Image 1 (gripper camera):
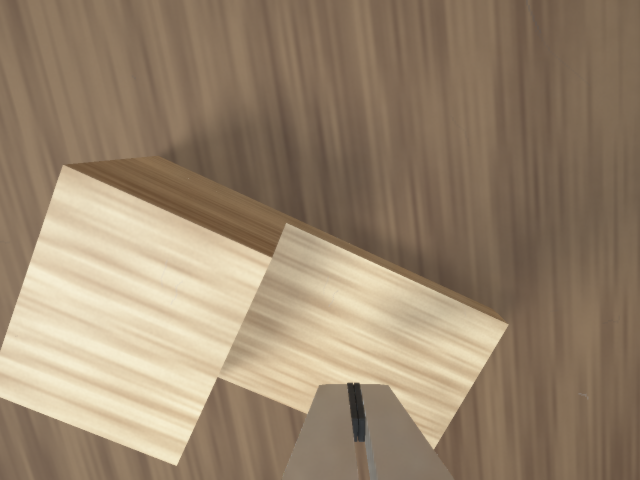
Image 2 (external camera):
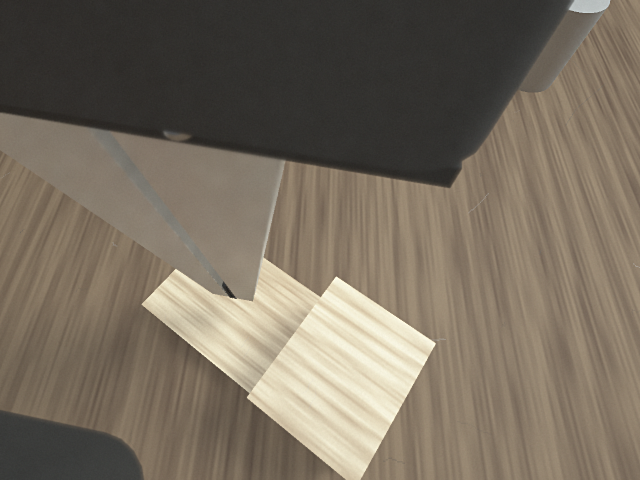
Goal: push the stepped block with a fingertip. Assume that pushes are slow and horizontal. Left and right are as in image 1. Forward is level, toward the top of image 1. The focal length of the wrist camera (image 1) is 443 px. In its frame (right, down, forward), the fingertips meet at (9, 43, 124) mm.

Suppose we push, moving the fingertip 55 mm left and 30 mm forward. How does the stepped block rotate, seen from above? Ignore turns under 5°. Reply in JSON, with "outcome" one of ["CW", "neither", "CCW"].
{"outcome": "neither"}
